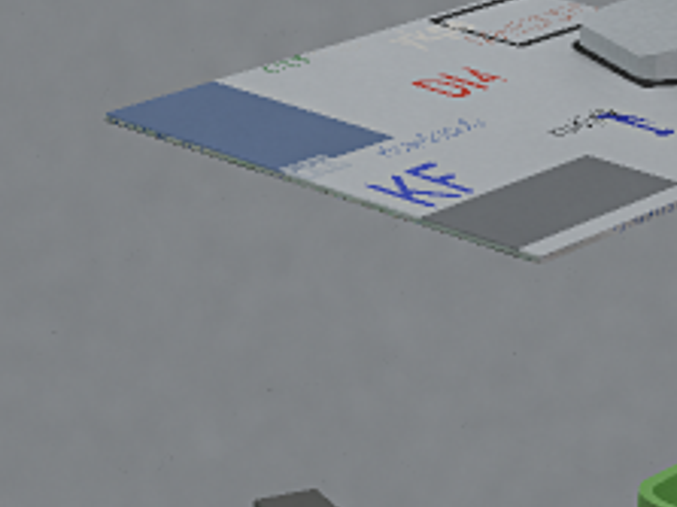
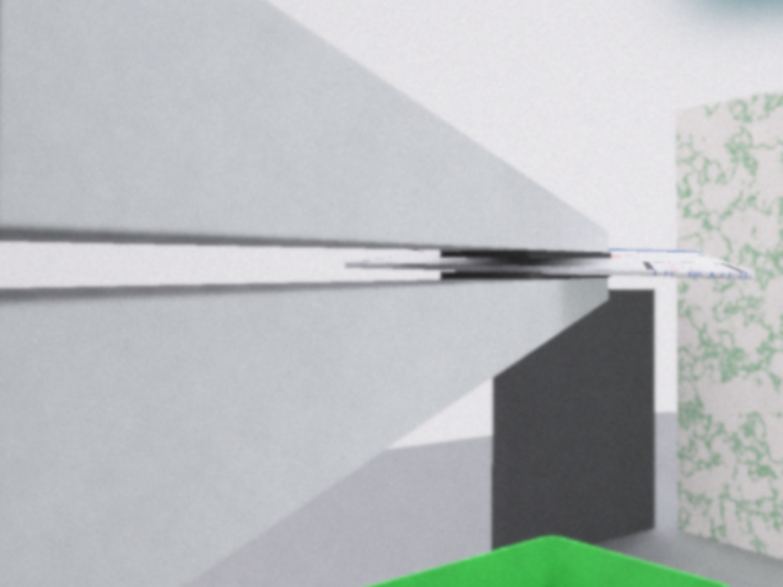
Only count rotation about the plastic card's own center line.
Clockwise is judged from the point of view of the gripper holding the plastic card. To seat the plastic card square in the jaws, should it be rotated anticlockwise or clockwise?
Anticlockwise
